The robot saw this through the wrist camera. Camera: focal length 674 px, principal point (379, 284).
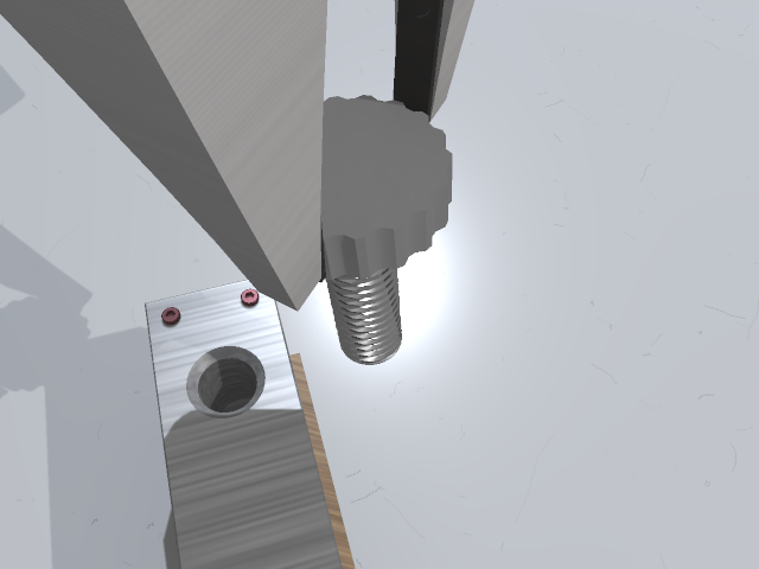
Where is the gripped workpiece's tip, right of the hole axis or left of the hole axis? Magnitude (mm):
right, 29.5 mm
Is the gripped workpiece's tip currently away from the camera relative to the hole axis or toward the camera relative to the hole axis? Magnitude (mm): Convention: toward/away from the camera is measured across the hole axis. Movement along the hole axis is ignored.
toward, 7.4 mm
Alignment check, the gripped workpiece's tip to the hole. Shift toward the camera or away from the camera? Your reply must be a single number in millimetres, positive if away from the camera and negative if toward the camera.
7.4
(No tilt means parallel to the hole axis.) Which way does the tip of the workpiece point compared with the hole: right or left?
Right
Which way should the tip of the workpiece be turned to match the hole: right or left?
Left
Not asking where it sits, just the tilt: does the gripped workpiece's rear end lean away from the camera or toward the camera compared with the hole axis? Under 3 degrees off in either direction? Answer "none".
away
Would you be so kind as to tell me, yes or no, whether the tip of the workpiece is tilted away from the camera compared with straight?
No
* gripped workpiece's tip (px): (371, 339)
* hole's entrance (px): (226, 381)
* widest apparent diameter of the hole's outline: 61 px
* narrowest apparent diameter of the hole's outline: 53 px
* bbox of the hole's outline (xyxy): [195, 354, 255, 409]
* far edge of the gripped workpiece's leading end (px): (364, 315)
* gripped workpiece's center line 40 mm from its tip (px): (348, 181)
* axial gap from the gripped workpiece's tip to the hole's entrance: 20.5 mm
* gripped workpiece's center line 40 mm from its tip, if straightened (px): (374, 205)
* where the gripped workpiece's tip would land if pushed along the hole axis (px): (369, 383)
